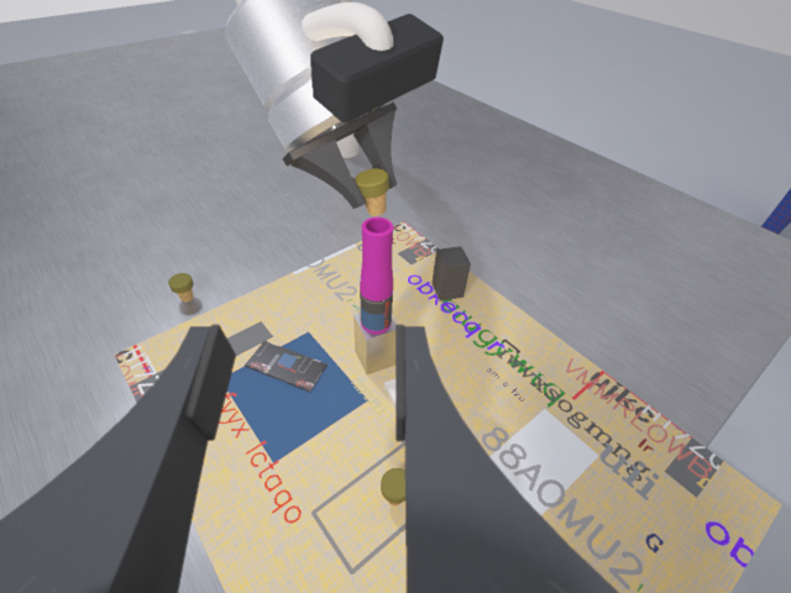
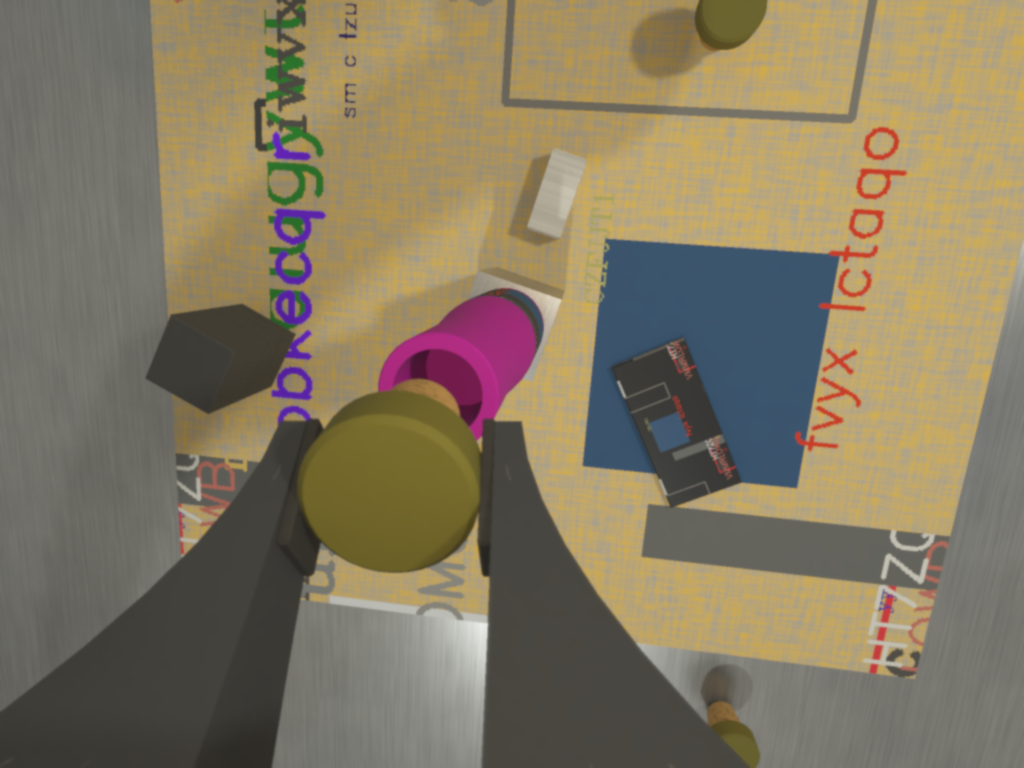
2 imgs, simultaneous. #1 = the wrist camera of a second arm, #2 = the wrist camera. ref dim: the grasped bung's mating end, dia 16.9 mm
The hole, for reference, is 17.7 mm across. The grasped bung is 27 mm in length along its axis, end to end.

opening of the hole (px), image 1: x=377, y=225
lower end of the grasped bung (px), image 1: x=377, y=210
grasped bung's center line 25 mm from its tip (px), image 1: x=371, y=179
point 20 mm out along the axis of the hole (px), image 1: x=378, y=203
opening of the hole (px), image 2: x=437, y=394
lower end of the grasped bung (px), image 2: x=420, y=416
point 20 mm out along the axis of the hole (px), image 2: x=408, y=422
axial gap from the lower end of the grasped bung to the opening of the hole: 13.1 mm
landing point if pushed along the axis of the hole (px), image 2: x=437, y=398
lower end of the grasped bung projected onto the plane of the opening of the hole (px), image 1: x=376, y=225
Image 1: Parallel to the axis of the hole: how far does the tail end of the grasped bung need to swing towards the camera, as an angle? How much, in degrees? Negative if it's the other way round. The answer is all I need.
2.5
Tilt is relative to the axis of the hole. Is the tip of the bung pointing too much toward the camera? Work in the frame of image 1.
Yes
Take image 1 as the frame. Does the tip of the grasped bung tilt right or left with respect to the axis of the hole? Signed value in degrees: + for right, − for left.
9.6
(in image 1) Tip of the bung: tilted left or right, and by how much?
Right by 9.6°
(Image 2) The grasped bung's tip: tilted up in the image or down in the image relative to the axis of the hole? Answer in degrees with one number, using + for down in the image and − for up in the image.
-8.2
